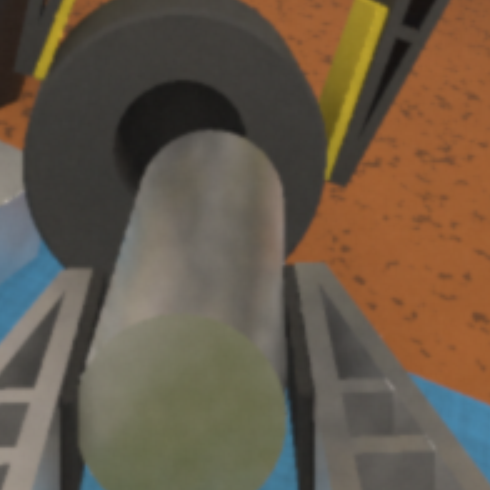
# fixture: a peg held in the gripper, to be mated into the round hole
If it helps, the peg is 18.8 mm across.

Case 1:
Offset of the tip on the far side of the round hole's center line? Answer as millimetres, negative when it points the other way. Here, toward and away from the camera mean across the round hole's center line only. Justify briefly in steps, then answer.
Tip at x=211, y=201, round hole at x=180, y=147
Gap along the axis ≈ 14.4 mm
Pushed straight in, it lands at x=204, y=164
Its miss has a component of 21.0 px away from the camera
Scale that way ≈ 6.95 px/mm
Offset = 21.0 / 6.95 = 3.0 mm
Final answer: +3.0
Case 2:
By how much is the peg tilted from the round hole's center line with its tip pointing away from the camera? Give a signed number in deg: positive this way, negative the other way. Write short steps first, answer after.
Tip at x=211, y=201
30 mm back along its center line: x=194, y=316
If it were straight, that would be at x=229, y=308
The difference has a component of 2.6 px away from the camera
At about 9.5 px/mm, that's 2.6 / 9.5 = 0.3 mm
Its rear end leans asin(0.3 / 30) = 1° that way, so its tip points toward the camera
Final answer: -1
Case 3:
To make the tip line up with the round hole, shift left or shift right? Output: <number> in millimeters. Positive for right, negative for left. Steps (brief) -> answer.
Tip at x=211, y=201, round hole at x=180, y=147
Gap along the axis ≈ 14.4 mm
Pushed straight in, it lands at x=204, y=164
Its miss has a component of 21.5 px right
Scale that way ≈ 7.04 px/mm
Offset = 21.5 / 7.04 = 3.1 mm
Final answer: -3.1
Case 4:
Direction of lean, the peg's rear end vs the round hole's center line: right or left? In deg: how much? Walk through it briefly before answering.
Tip at x=211, y=201
30 mm back along its center line: x=194, y=316
If it were straight, that would be at x=229, y=308
The difference has a component of 35.3 px left
At about 9.66 px/mm, that's 35.3 / 9.66 = 3.7 mm
Its rear end leans asin(3.7 / 30) = 7° that way, so its tip points right
Final answer: left, 7°
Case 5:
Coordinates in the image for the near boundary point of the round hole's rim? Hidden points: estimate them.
x=171, y=81
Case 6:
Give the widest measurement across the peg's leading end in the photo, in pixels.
144 px
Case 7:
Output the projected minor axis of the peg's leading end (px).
141 px
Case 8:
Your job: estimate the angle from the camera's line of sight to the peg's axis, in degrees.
22°
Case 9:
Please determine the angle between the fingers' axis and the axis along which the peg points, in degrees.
3°
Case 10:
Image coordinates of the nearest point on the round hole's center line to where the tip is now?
x=184, y=183
